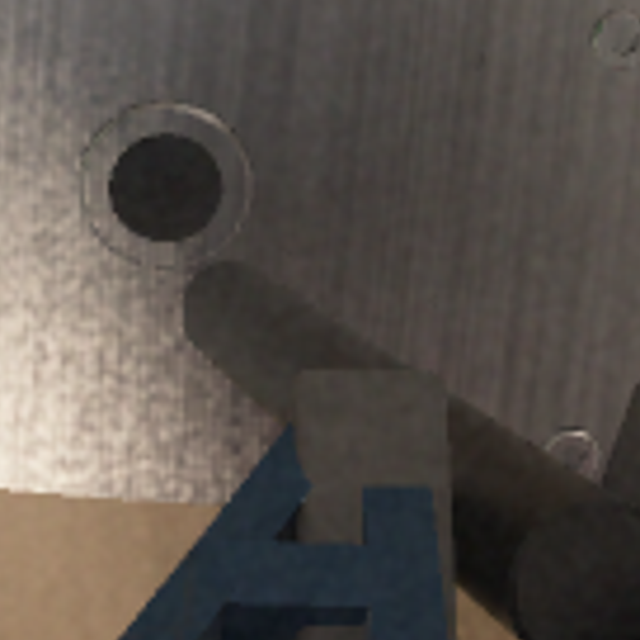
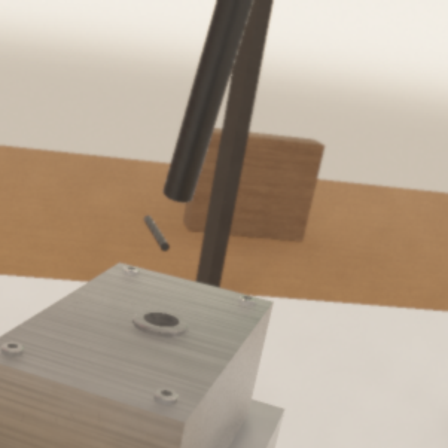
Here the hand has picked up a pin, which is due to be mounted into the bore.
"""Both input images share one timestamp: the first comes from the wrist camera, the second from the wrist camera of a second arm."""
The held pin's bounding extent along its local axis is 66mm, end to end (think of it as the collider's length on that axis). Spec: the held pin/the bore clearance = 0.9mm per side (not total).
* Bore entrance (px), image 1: (165, 188)
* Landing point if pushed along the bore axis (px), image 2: (157, 324)
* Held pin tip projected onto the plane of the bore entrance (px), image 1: (214, 186)
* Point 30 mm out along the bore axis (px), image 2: (182, 179)
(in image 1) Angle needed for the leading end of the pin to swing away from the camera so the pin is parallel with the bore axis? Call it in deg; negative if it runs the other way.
-9
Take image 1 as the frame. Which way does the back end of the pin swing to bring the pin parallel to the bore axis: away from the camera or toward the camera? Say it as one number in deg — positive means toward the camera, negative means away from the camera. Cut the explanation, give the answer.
-9
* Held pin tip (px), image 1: (230, 310)
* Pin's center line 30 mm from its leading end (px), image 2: (224, 34)
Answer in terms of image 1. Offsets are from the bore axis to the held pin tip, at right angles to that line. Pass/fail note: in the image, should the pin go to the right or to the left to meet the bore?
To the left
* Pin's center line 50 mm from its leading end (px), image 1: (467, 492)
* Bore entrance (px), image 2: (161, 319)
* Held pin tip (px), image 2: (177, 196)
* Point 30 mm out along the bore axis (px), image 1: (173, 326)
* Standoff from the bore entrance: 0.0273 m
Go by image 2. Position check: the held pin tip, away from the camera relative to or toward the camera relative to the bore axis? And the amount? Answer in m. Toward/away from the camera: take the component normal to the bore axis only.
Toward, 0.0033 m
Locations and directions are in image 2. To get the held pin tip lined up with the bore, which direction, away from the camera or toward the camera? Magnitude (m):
Away, 0.0033 m
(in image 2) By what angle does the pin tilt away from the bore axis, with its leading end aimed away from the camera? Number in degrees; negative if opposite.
10
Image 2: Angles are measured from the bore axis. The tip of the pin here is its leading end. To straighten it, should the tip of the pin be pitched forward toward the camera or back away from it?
The tip should be pitched forward toward the camera.
